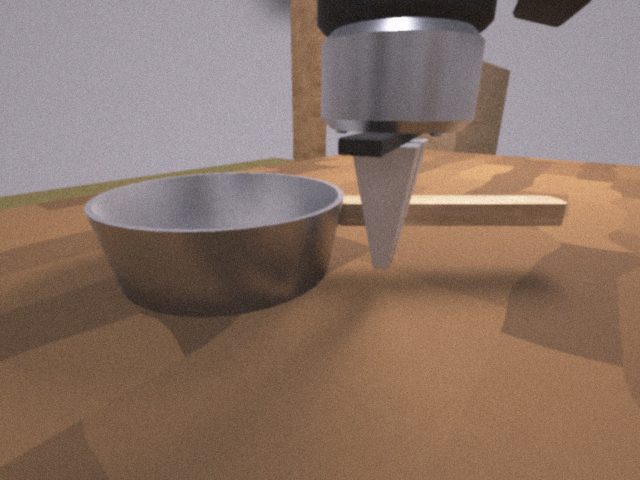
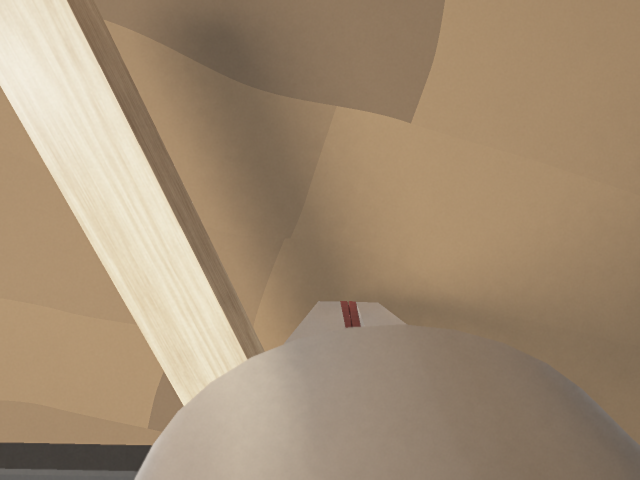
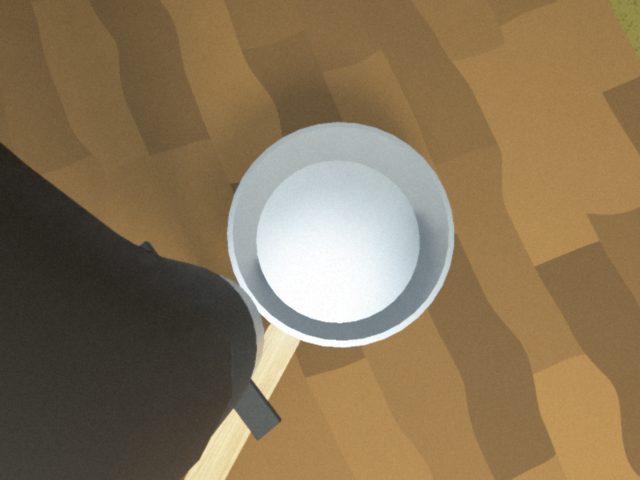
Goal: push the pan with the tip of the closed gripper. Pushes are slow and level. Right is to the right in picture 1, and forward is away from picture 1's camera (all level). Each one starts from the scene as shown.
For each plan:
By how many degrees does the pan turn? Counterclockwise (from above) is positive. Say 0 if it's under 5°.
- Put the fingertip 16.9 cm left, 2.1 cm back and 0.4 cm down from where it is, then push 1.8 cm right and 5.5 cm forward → -26
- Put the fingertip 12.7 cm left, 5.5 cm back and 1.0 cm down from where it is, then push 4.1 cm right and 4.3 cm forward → 9
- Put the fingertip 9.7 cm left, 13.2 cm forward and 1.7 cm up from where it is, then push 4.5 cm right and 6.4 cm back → -29
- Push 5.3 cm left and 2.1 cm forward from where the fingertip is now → 0
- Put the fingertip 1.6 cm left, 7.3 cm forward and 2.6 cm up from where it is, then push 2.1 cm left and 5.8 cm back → -24
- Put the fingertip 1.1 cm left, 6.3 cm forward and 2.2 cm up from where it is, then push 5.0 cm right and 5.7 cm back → -21
